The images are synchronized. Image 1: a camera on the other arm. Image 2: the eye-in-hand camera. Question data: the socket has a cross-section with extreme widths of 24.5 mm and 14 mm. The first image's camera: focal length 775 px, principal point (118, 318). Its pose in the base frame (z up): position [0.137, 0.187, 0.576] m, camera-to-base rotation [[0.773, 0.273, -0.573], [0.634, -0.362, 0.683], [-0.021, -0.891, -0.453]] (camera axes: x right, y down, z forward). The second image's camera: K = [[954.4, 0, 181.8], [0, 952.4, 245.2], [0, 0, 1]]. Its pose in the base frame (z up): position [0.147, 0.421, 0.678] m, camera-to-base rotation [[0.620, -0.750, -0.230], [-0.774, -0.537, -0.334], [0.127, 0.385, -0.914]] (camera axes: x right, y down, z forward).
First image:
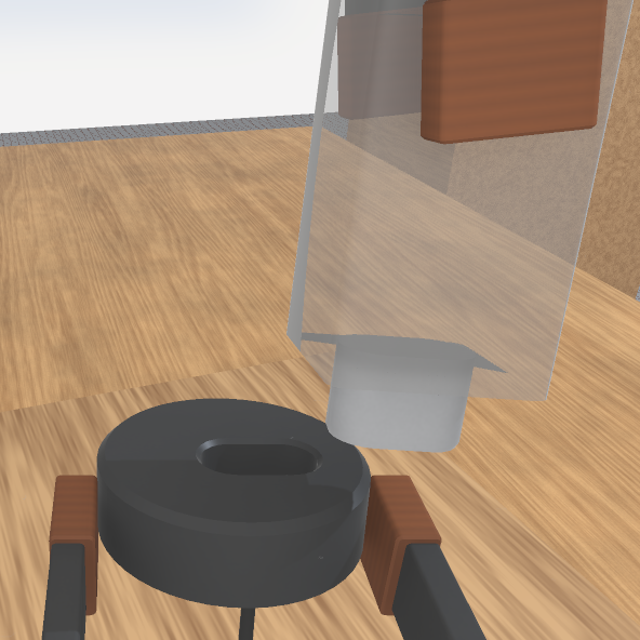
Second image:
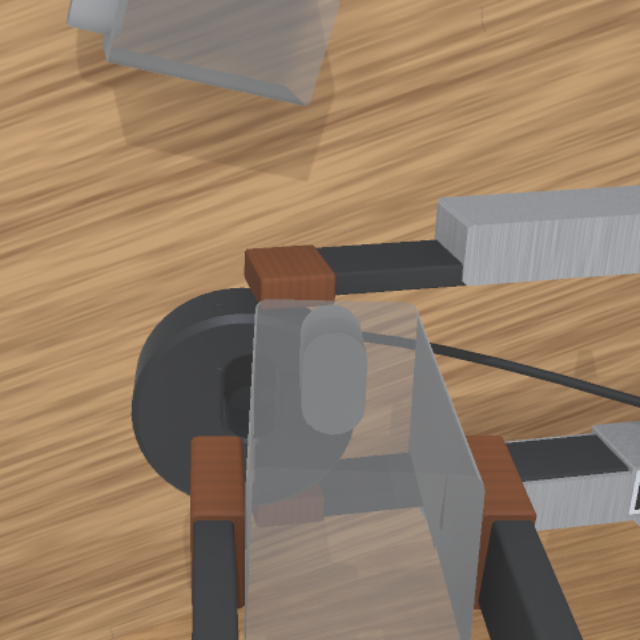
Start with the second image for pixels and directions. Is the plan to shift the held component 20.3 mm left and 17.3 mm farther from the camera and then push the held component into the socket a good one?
Not yet. Swing the held component's back end 3° right and 5° farther from the camera, pivoting on its tip. Then make that move, and push it straight in.
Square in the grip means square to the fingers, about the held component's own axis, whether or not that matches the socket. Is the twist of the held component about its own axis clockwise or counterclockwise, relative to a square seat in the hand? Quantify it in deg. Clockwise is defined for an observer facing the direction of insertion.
0°
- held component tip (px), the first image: (390, 435)
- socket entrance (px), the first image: (258, 455)
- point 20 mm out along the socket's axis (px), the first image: (264, 367)
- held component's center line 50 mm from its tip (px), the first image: (437, 159)
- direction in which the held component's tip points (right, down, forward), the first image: [-0.07, 0.97, 0.25]
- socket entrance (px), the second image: (251, 399)
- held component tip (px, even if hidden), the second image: (329, 351)
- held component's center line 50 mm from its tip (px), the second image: (344, 464)
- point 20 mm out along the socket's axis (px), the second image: (256, 444)
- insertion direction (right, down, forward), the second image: [0.02, -0.37, 0.93]
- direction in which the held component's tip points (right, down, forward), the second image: [0.09, -0.31, 0.95]
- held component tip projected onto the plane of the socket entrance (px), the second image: (322, 325)
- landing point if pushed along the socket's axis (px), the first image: (382, 499)
